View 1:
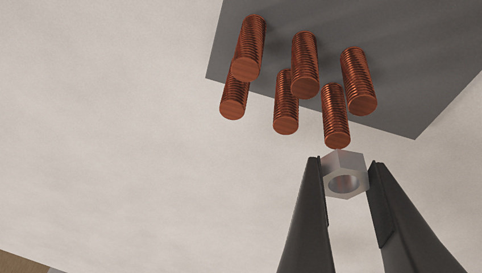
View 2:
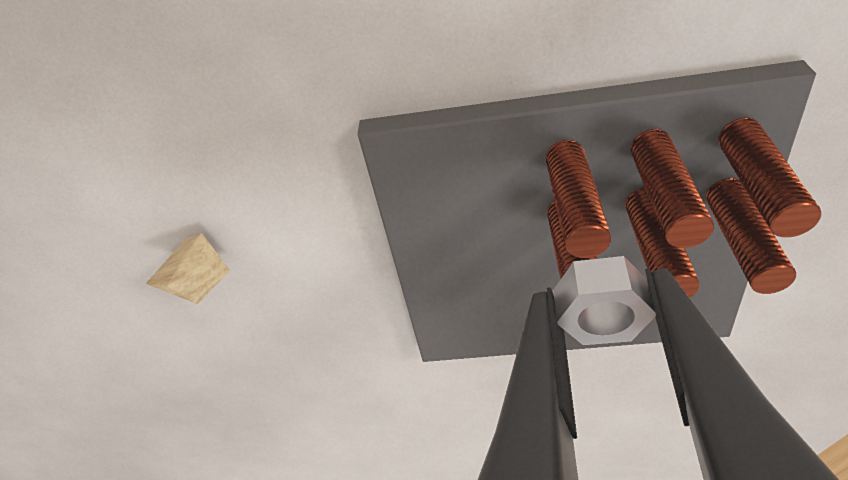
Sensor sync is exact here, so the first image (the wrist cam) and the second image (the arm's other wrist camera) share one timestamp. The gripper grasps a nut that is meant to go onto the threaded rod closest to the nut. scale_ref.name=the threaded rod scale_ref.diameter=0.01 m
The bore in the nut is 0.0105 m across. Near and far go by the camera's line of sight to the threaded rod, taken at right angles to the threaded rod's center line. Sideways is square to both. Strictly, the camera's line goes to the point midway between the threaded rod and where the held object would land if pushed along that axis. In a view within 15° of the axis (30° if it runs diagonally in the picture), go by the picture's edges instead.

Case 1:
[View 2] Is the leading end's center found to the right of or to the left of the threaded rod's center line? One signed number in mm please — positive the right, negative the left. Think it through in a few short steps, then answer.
Leading end at (599, 284), threaded rod at (588, 243)
Gap along the axis ≈ 11.8 mm
Pushed straight on, it lands at (588, 243)
Its miss has a component of 0.1 px to the left
Scale that way ≈ 4.84 px/mm
Offset = 0.1 / 4.84 = 0.0 mm
Answer: 0.0
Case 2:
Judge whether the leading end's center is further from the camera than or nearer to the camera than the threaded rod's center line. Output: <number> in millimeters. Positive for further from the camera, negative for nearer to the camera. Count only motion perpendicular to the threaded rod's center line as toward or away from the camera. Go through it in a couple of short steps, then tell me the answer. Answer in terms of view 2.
View 2: leading end at (599, 284), threaded rod at (588, 243)
View 1: leading end at (340, 165), threaded rod at (337, 141)
Let g be the gap along the axis, d the offset away from view 2's camera, and s the offset to the right in view 2
s ≈ 0.0 mm
In view 2 it looks 8.5 mm out along the axis: 0.72 g + 0.69 d = 8.5
In view 1 it looks 8.5 mm out along the axis: 0.71 g - 0.66 d - 0.23 s = 8.5
Solving: g = 11.9 mm, d = -0.1 mm
Answer: -0.1
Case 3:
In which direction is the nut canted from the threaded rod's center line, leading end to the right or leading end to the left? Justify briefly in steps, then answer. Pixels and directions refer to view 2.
Leading end at (599, 284)
10 mm back along its center line: (607, 325)
If it were straight, that would be at (610, 324)
The difference has a component of 3.1 px to the left
At about 5.53 px/mm, that's 3.1 / 5.53 = 0.6 mm
Its back end leans asin(0.6 / 10) = 3° that way, so its leading end points to the right
Answer: right
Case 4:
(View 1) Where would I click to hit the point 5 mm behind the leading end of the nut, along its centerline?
(342, 176)
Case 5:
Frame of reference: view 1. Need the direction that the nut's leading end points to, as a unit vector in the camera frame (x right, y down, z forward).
[0.07, -0.71, 0.70]
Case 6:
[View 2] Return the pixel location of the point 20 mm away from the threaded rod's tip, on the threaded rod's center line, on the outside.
(608, 317)
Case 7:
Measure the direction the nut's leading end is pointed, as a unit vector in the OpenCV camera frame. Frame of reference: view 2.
[0.07, -0.71, 0.70]
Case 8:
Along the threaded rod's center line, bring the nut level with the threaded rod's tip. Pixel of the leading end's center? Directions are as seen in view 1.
(337, 141)
